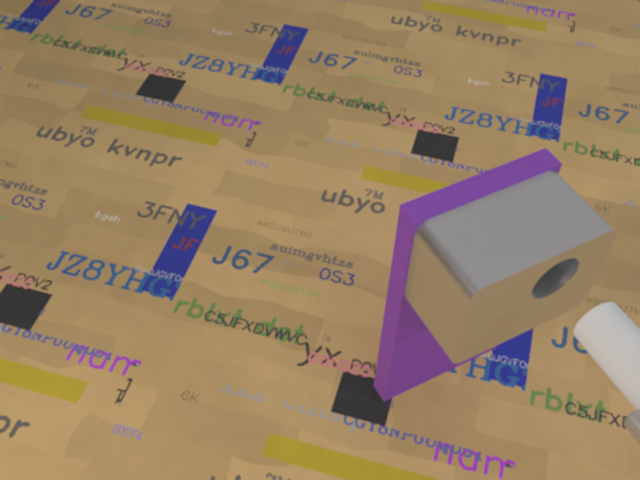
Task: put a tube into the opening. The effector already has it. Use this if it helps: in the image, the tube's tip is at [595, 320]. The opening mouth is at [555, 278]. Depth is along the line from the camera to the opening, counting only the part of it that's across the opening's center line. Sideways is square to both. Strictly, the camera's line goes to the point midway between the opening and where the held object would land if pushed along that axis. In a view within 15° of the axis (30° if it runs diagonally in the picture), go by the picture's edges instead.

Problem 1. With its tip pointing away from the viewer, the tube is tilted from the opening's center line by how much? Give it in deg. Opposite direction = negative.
+7

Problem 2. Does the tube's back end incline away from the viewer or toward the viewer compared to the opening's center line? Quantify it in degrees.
7° toward

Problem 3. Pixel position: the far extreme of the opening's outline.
[562, 286]

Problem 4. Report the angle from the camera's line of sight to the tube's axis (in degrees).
65

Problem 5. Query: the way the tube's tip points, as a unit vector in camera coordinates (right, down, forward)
[-0.40, -0.65, 0.65]

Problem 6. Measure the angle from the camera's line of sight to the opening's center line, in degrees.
68

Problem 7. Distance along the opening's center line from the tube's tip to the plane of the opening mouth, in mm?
28.4 mm

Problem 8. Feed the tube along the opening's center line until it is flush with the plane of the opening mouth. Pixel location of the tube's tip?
[556, 276]
